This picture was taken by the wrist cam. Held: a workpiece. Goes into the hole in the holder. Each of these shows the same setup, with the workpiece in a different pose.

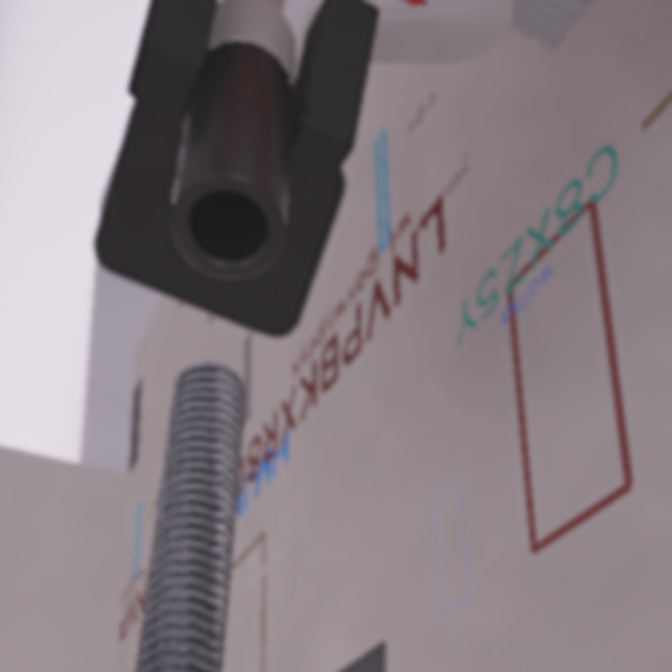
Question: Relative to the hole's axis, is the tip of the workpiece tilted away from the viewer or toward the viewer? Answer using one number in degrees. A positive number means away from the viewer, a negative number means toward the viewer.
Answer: 0.0
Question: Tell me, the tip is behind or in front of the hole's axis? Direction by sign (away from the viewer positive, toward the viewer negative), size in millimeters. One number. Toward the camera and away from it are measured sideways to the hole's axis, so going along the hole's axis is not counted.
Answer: 0.0
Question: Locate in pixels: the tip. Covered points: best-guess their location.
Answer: (210, 387)
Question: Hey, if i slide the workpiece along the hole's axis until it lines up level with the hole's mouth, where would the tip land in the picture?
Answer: (228, 230)

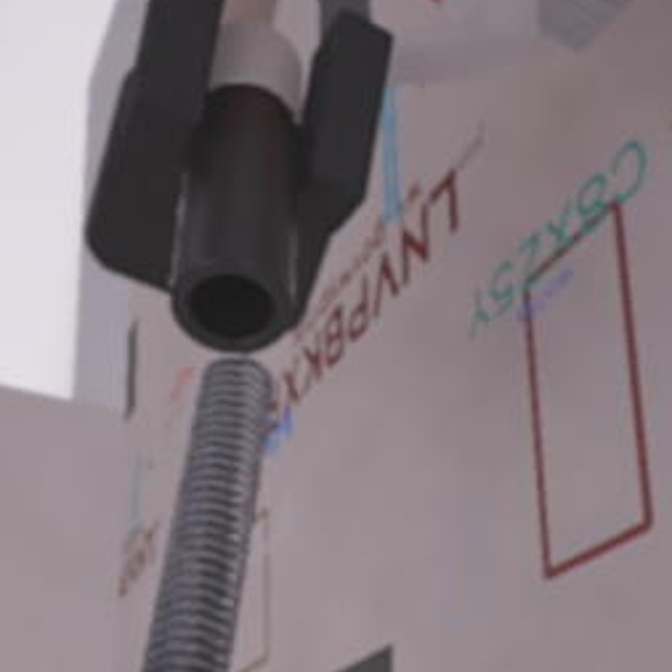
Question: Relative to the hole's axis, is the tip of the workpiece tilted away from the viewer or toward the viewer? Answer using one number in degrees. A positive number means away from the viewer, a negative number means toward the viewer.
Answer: 3.0
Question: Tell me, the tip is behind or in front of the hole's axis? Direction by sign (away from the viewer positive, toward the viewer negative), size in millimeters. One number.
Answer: -2.2
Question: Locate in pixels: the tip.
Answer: (238, 380)
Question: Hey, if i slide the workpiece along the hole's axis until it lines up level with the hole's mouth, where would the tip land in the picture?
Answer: (244, 297)

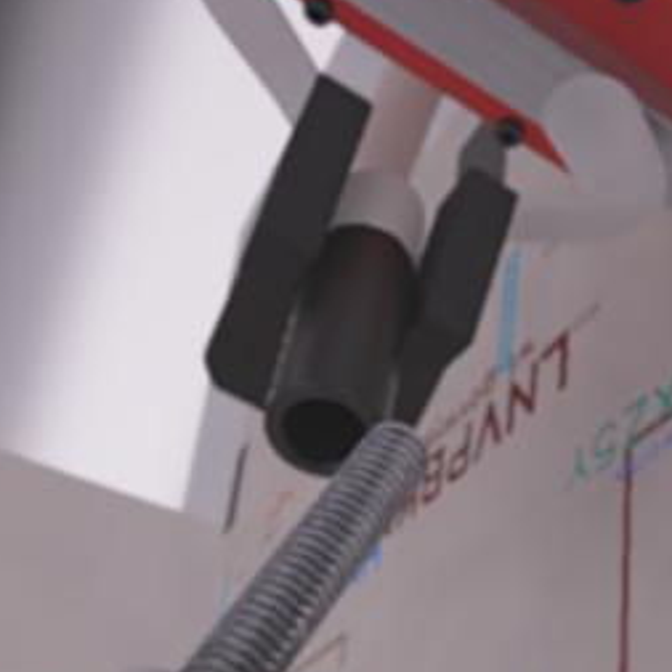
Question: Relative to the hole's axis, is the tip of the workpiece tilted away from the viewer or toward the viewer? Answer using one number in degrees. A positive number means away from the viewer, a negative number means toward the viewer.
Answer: 2.1
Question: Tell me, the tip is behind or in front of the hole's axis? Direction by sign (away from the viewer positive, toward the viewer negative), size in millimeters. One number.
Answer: -3.0
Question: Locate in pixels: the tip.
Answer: (399, 451)
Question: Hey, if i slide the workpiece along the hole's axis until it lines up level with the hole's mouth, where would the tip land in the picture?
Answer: (403, 431)

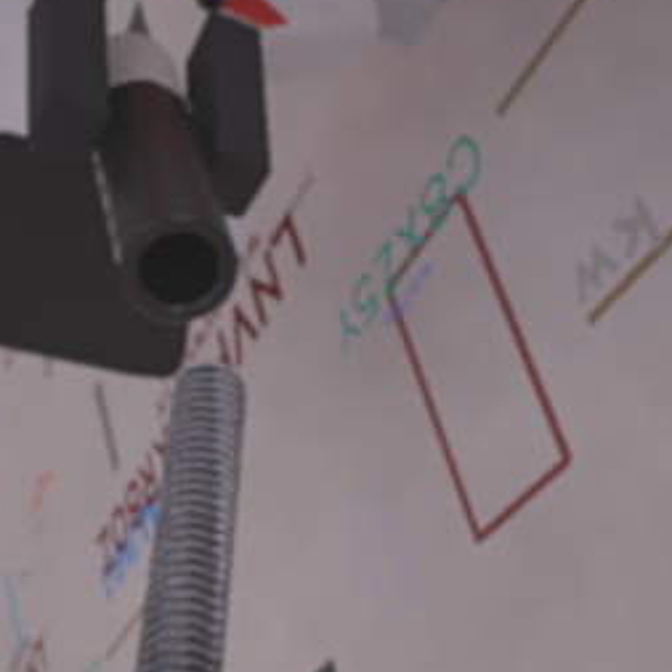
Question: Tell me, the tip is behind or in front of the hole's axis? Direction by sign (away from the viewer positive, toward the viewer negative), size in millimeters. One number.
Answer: 0.6
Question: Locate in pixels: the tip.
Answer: (210, 387)
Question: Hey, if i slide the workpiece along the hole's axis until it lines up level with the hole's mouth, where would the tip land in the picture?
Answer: (181, 277)

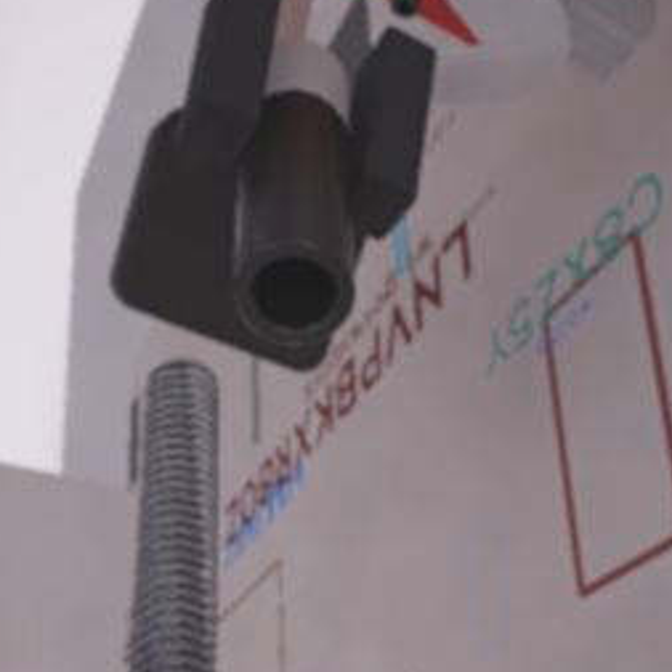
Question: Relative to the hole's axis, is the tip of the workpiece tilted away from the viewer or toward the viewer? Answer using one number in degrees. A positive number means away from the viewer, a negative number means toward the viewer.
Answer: -0.2
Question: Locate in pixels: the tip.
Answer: (183, 383)
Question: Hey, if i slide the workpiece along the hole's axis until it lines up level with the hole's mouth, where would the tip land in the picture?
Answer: (191, 296)

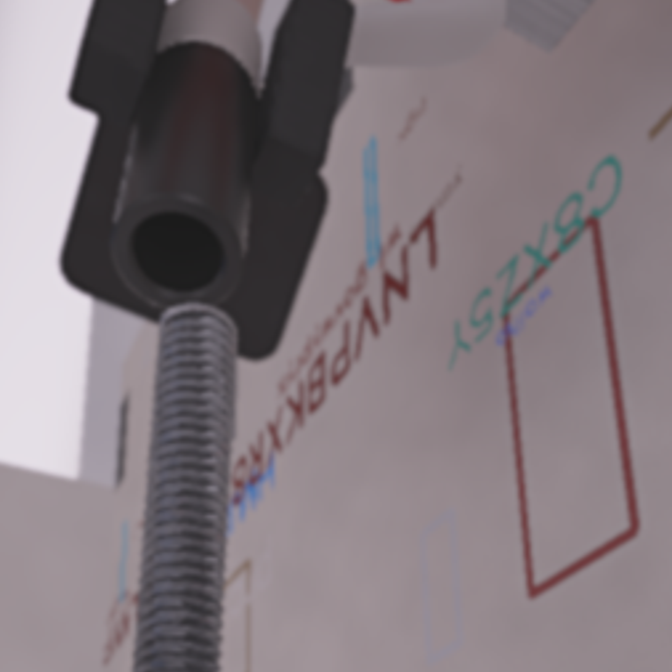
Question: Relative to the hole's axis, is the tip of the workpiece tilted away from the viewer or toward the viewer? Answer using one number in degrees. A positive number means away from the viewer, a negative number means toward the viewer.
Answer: -10.9
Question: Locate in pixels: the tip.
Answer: (198, 329)
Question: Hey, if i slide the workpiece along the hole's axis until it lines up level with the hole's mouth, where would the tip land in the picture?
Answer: (207, 258)

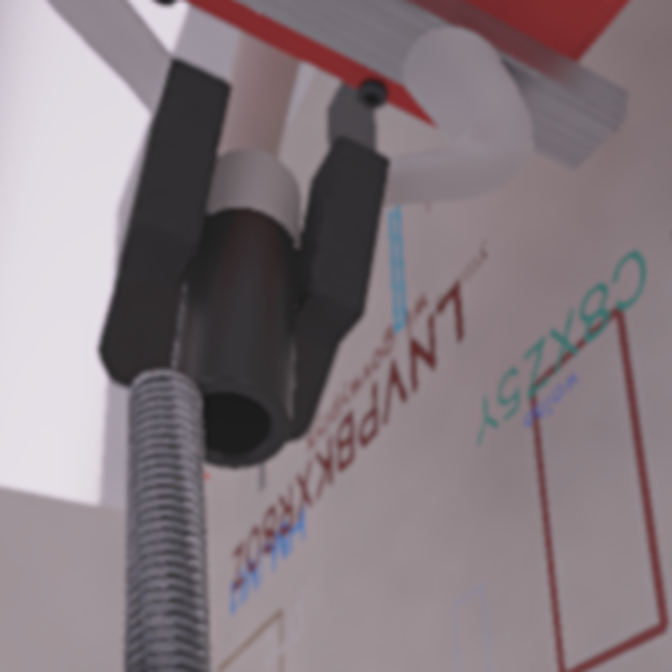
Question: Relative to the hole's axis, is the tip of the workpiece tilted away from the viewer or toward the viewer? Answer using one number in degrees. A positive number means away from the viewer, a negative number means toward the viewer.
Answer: 2.9
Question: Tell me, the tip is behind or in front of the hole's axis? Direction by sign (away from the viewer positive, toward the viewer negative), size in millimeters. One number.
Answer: -3.4
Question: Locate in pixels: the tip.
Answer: (164, 397)
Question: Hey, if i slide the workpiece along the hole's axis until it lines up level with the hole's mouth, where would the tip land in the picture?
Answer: (165, 394)

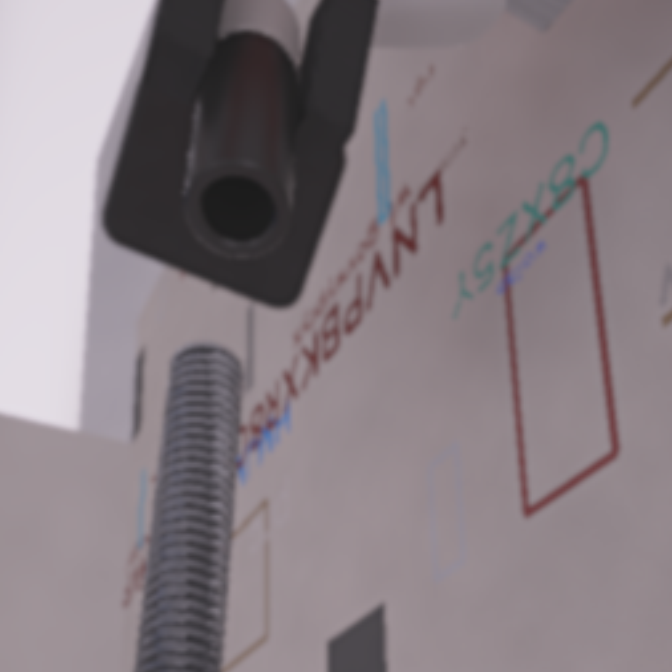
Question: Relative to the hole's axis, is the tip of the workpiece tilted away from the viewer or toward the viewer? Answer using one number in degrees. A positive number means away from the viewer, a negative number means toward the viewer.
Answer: -2.1
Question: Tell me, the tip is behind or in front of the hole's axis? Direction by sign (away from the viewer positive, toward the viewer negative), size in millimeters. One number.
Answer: -8.0
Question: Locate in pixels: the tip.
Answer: (207, 367)
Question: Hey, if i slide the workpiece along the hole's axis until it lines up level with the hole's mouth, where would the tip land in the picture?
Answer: (229, 152)
